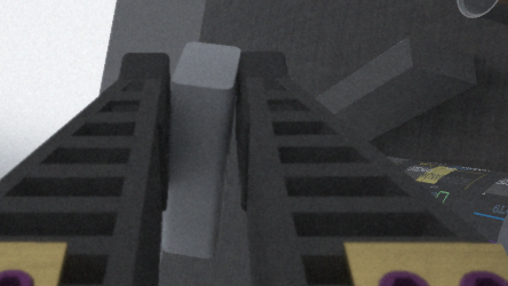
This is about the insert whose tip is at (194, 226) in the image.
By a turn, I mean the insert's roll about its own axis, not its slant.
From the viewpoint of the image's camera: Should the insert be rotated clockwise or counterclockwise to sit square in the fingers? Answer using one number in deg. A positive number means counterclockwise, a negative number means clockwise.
8

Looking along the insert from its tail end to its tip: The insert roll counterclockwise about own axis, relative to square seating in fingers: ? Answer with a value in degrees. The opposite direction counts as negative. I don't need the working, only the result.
-8

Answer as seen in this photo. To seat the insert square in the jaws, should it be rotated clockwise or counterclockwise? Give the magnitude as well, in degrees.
Counterclockwise, 8°
